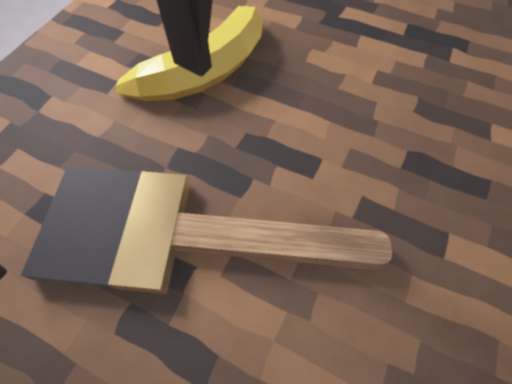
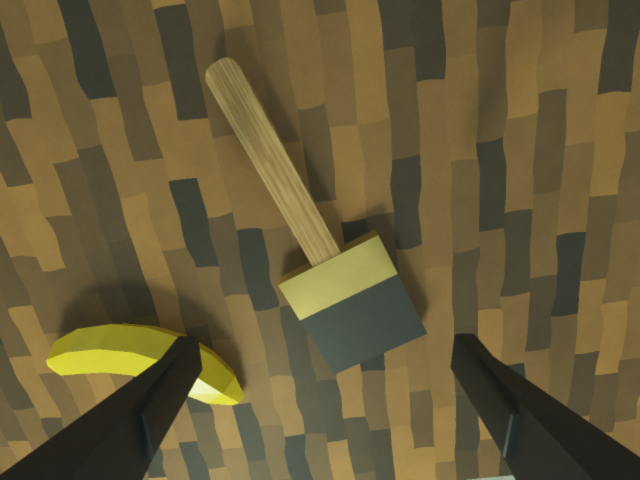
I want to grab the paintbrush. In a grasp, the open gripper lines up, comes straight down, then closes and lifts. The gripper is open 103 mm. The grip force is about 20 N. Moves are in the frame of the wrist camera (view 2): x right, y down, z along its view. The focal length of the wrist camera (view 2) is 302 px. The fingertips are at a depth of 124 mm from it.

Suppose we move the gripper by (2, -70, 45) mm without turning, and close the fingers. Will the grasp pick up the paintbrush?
Yes

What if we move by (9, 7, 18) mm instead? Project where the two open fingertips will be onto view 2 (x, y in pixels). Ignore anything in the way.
(234, 354) and (454, 353)

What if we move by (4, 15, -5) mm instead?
(206, 396) and (467, 395)

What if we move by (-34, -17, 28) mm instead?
(156, 297) and (360, 296)

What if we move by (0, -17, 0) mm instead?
(200, 312) and (451, 309)
